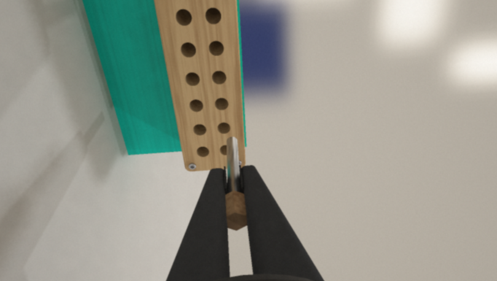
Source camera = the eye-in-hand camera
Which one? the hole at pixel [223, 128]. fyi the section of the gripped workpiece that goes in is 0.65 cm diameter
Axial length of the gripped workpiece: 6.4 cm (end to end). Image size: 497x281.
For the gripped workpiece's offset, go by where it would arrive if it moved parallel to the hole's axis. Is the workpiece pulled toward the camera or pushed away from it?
pulled

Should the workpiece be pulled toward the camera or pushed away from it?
pushed

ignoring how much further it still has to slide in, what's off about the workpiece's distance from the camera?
it's too close

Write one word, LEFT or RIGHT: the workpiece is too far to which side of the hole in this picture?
RIGHT

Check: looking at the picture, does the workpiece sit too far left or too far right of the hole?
Too far right
